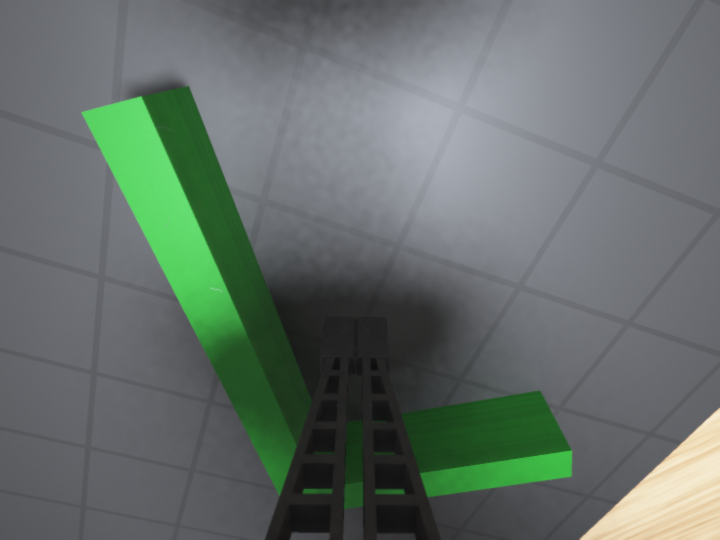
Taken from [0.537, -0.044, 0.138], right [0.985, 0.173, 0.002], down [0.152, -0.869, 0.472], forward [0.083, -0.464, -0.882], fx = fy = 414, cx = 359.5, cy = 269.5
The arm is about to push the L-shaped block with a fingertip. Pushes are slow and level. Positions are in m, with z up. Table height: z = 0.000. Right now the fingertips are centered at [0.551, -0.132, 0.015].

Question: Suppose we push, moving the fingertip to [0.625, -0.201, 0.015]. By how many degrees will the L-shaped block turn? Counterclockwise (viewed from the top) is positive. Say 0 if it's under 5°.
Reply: -14

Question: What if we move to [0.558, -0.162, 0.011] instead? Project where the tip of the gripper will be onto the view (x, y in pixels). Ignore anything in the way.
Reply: [361, 381]

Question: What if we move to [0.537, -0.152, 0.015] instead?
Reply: [312, 362]

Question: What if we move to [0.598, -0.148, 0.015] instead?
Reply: [467, 375]

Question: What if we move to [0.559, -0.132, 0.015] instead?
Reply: [378, 328]

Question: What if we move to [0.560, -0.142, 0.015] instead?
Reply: [374, 351]

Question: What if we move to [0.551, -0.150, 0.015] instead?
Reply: [347, 364]
